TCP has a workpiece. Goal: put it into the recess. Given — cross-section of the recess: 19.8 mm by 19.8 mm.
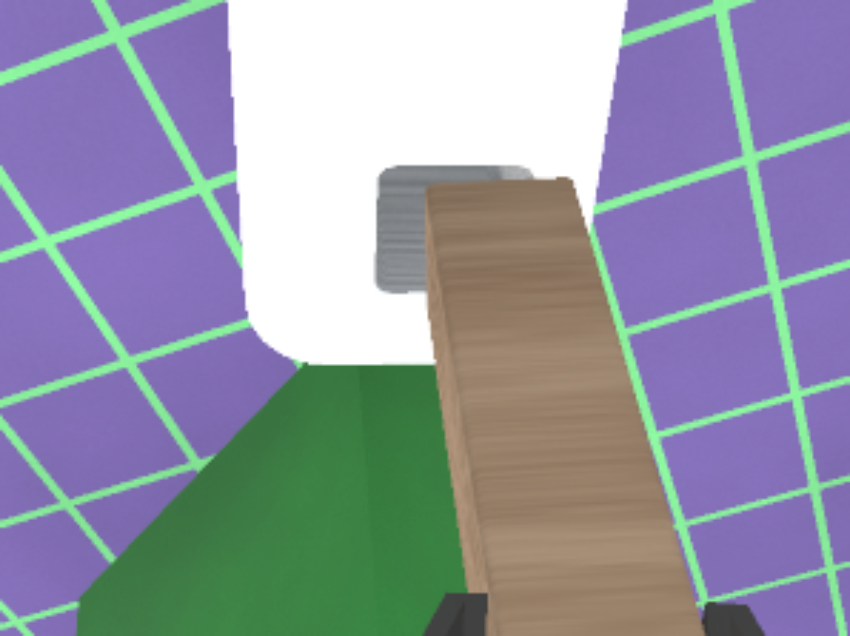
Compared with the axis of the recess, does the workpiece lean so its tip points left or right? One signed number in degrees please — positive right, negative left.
-1
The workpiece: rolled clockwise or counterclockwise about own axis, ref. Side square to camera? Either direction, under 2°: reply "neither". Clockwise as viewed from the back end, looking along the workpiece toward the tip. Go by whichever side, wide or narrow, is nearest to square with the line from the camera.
clockwise
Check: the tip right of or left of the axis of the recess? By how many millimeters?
5.3 mm right
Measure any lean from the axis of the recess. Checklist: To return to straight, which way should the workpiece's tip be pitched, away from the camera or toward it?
The tip should be pitched 7° toward the camera.
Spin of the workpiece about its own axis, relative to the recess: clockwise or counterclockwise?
counterclockwise
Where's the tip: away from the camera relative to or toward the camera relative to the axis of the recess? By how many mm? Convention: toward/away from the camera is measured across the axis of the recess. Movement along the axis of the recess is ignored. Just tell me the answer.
7.0 mm toward
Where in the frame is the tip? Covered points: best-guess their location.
(498, 245)
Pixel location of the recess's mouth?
(453, 237)
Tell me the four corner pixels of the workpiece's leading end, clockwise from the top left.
(428, 185), (570, 178), (562, 302), (430, 309)
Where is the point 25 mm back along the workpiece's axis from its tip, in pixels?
(523, 366)
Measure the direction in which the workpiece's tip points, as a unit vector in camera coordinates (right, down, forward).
[-0.09, -0.73, 0.68]
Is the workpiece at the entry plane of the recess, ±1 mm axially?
no
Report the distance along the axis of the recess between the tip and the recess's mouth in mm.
11.8 mm
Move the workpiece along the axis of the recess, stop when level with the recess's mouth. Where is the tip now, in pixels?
(488, 185)
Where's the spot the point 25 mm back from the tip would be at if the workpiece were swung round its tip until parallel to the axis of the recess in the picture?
(521, 390)
